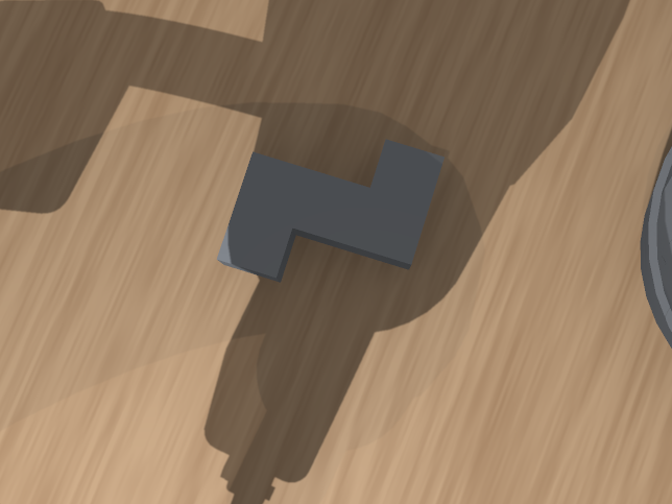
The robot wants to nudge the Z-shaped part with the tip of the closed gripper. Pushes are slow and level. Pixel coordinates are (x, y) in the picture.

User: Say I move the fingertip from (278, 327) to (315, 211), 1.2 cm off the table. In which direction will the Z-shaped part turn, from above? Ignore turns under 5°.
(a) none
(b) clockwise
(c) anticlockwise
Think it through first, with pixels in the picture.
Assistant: In the picture, it goes mostly up.
The center of mass is at (332, 211).
The push's line passes left of the center of mass.
Pushing up, left of the center of mass, turns it clockwise.
Answer: b
